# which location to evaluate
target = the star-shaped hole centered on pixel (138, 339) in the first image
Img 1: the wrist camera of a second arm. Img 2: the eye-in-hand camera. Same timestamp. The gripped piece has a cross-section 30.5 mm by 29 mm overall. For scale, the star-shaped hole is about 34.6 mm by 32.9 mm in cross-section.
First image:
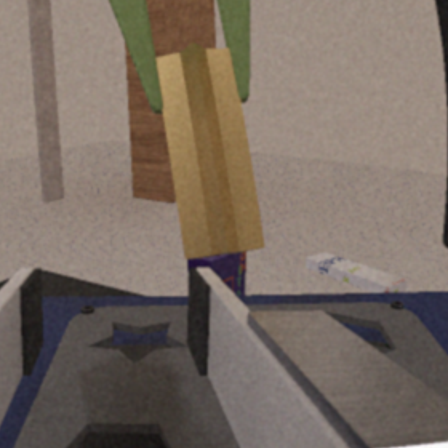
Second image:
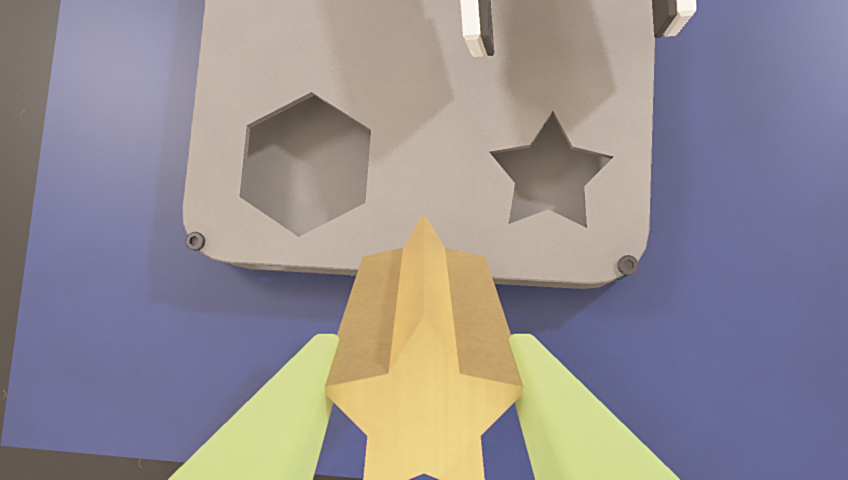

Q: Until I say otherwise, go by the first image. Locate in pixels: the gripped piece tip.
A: (224, 254)
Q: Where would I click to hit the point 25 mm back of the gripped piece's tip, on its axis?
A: (214, 189)
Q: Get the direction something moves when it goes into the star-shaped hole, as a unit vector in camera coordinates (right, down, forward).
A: [0.06, 0.94, 0.33]
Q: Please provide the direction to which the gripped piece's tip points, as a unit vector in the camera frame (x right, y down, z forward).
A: [0.13, 0.99, -0.03]
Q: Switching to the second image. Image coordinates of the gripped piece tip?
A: (424, 275)
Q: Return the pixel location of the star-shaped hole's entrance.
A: (549, 173)
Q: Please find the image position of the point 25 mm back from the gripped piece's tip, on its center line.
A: (424, 305)
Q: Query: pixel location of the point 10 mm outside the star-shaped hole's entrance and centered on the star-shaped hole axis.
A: (552, 165)
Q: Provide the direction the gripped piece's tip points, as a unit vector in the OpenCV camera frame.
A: [0.00, -0.22, 0.98]
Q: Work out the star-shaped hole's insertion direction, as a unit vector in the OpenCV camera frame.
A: [0.11, 0.13, 0.99]
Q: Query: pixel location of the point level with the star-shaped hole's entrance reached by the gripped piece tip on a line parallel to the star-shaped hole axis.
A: (431, 281)
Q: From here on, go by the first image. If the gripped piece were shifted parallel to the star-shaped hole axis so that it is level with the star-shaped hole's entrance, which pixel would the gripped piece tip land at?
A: (223, 302)
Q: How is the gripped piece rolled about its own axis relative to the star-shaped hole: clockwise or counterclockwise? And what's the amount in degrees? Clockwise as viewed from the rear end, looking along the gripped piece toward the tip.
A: 3° counterclockwise
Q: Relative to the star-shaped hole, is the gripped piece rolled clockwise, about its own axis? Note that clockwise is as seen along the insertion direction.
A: no
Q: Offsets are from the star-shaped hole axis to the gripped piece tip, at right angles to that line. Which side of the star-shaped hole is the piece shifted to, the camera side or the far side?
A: The far side, 31.4 mm.
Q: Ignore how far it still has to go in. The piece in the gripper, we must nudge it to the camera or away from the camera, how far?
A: To the camera, 31.4 mm.
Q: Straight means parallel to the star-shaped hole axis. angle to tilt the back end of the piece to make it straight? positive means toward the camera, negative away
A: +20°
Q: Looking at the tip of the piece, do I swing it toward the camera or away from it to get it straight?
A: Away
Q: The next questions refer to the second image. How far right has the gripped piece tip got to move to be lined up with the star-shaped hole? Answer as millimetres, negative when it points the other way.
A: 33.0
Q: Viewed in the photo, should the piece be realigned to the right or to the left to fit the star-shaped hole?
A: Right
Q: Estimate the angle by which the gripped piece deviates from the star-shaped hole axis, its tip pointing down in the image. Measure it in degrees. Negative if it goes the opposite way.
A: -21
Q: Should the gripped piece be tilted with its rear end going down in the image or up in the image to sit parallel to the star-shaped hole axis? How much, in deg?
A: 21° up
